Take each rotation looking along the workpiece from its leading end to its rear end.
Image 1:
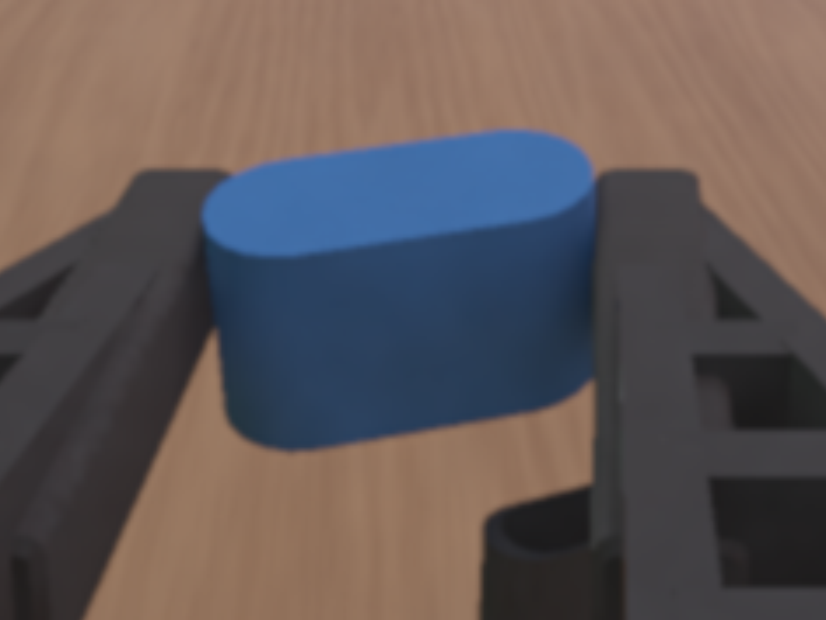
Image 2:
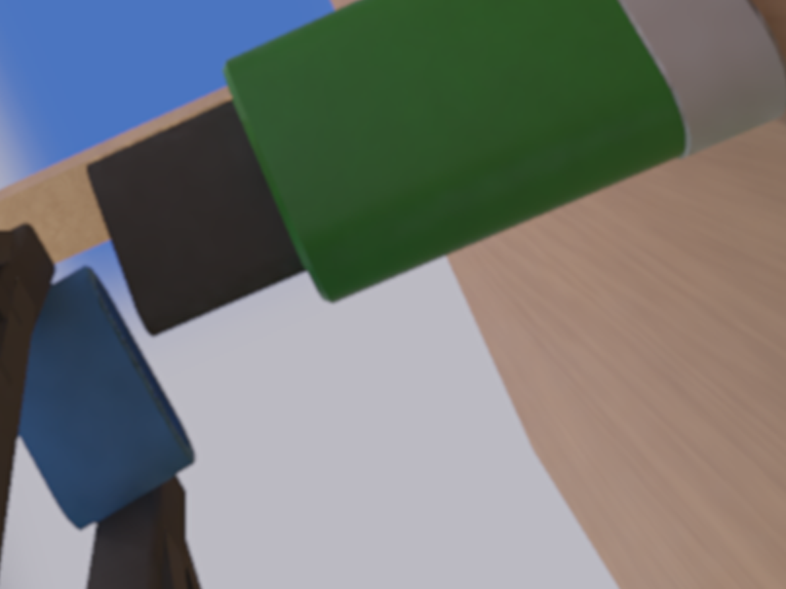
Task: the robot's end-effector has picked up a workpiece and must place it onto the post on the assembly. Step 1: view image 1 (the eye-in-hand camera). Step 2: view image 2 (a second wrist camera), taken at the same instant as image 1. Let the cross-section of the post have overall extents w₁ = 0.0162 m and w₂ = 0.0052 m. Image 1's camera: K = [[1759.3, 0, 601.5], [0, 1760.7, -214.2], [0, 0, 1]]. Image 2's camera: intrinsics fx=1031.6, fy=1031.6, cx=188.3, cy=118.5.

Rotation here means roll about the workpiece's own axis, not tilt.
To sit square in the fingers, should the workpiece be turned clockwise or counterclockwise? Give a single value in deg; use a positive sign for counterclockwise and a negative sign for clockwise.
14
